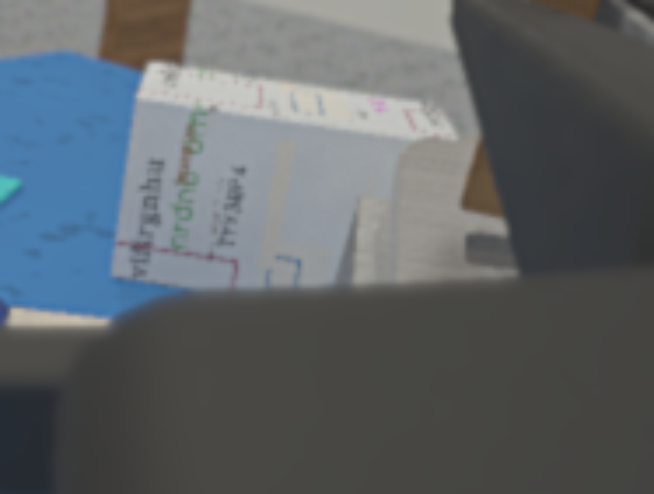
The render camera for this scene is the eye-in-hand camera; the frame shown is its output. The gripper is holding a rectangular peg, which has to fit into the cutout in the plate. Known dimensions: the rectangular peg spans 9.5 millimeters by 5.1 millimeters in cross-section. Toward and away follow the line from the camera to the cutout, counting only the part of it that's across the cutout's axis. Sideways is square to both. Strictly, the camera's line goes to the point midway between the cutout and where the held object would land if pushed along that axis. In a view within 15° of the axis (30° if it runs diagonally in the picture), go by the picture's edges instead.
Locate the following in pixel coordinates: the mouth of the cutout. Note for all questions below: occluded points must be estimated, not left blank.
(497, 251)
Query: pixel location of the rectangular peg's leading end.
(491, 205)
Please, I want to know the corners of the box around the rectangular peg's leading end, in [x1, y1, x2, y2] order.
[462, 189, 521, 222]
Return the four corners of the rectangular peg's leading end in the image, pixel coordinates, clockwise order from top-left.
(466, 189), (521, 201), (518, 222), (462, 209)
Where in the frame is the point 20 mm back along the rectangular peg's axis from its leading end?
(522, 113)
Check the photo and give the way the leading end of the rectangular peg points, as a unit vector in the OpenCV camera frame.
[-0.03, 0.76, 0.65]
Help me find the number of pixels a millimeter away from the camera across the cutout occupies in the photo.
5.3
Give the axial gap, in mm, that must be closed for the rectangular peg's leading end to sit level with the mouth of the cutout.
6.0 mm
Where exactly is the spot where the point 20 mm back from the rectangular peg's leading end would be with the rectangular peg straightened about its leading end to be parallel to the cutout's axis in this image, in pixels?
(529, 113)
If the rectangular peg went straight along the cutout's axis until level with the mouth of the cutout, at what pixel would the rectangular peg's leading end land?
(481, 230)
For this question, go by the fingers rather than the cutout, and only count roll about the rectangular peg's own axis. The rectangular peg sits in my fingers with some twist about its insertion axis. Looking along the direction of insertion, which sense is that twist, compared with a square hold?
Clockwise
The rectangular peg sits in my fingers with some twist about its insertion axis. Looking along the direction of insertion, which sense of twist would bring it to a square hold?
Counterclockwise
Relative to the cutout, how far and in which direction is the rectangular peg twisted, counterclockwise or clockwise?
It's twisted 8° clockwise.
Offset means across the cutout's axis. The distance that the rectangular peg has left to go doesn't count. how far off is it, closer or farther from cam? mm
farther, 2.6 mm
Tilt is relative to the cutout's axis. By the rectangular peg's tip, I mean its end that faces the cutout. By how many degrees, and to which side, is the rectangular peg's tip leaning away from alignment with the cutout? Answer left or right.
2 degrees, right
